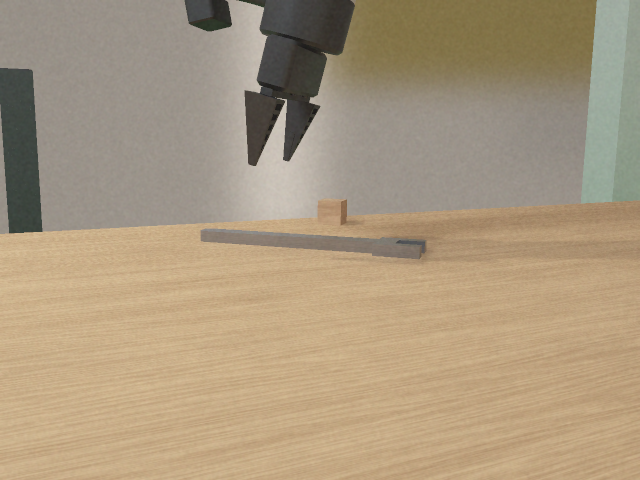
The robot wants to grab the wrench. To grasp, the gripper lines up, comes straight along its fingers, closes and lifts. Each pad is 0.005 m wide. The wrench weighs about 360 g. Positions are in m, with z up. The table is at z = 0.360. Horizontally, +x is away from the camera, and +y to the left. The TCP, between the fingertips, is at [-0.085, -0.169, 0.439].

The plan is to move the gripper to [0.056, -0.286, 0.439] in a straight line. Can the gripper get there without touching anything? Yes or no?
Yes
